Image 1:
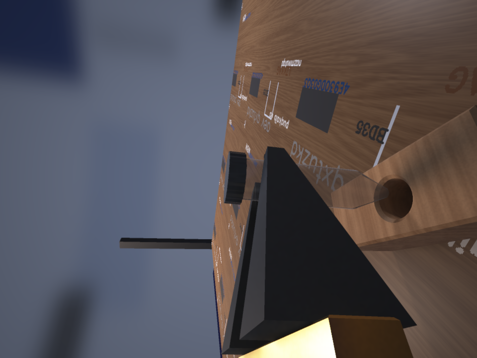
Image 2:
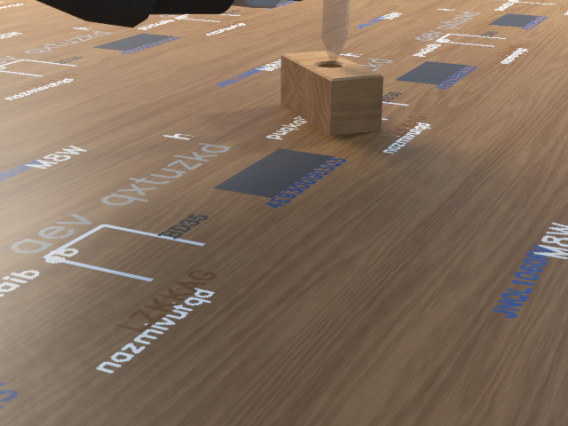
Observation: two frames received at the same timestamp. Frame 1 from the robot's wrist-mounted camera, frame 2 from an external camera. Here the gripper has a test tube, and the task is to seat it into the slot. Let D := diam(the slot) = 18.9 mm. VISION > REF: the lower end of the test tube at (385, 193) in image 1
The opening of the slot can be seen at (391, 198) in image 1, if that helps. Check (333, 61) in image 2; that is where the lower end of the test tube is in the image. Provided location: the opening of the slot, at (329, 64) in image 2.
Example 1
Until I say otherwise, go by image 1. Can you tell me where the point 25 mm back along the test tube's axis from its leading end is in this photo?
(334, 187)
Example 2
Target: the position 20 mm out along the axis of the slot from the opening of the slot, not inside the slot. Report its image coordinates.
(353, 196)
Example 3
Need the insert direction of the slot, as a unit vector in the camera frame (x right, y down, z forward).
[0.98, 0.07, 0.21]
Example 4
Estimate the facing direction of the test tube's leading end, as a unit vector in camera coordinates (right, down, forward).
[0.99, 0.10, 0.11]
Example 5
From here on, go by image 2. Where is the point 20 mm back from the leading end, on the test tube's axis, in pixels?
(334, 31)
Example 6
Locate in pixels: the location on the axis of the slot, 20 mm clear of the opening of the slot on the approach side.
(330, 35)
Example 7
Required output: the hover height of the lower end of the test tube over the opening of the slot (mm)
1.8
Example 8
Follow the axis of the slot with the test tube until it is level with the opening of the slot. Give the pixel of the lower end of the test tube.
(333, 63)
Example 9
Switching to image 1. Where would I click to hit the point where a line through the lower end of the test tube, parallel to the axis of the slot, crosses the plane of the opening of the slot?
(388, 193)
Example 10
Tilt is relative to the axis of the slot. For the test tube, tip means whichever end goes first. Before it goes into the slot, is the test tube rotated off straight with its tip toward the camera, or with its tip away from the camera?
It's rotated with its tip toward the camera.
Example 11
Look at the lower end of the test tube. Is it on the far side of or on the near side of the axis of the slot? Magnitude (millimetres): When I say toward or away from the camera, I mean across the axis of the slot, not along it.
1.8 mm to the far side
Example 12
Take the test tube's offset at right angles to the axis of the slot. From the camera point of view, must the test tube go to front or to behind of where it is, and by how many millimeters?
To front, 1.8 mm
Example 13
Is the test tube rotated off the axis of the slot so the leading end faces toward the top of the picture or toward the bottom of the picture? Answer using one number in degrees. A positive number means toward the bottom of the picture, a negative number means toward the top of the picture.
2
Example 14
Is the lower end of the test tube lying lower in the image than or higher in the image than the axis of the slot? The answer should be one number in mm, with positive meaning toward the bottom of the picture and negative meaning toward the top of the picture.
-2.3
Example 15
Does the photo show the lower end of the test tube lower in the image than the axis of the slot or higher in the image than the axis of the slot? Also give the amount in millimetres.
2.3 mm higher
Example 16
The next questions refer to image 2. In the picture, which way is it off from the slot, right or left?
right
